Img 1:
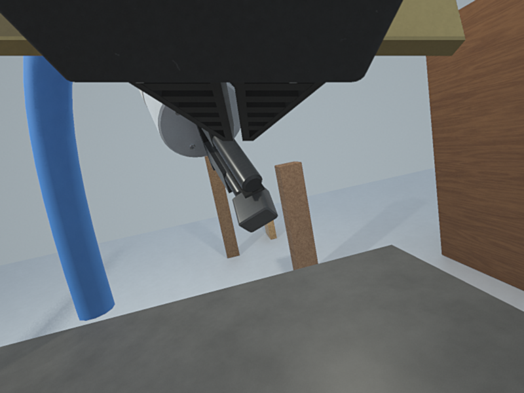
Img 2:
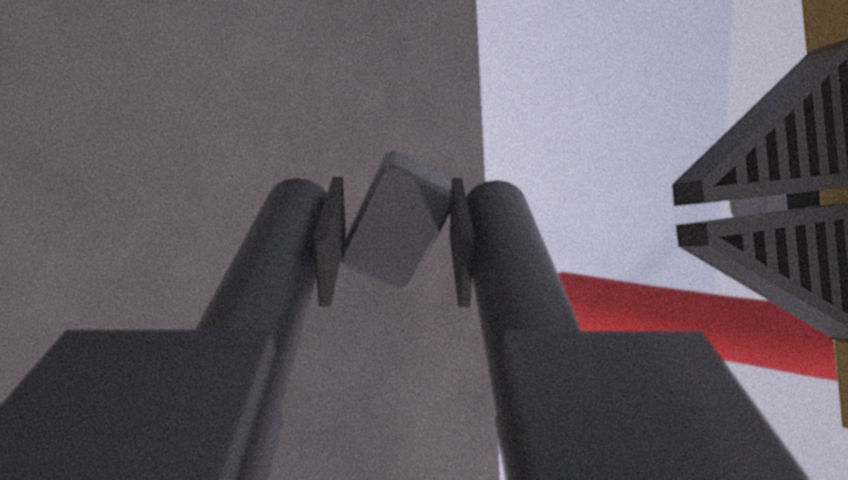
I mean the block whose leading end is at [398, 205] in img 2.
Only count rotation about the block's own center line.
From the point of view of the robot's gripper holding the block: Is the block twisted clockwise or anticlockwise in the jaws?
clockwise
